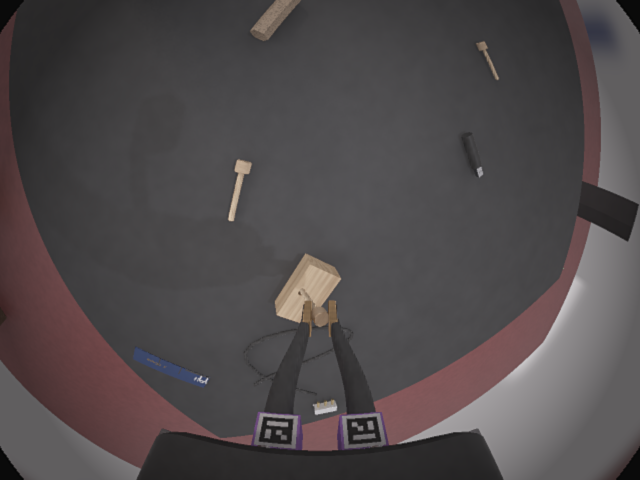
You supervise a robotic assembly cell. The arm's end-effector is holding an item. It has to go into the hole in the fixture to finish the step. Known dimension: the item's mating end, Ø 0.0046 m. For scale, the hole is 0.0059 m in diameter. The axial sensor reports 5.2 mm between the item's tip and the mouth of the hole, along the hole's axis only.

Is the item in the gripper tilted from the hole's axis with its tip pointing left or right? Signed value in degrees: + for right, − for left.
-9
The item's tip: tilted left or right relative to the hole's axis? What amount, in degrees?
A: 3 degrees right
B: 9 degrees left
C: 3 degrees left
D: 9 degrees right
B
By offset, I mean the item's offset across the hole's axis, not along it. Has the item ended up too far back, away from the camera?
No
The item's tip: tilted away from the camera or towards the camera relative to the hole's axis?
away
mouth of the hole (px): (301,293)
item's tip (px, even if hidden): (301,290)
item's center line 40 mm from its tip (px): (317,313)
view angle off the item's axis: 30 degrees
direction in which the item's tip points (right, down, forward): [-0.35, -0.23, 0.91]
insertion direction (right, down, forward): [-0.23, -0.39, 0.89]
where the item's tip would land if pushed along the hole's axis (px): (300,286)
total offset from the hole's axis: 0.0070 m
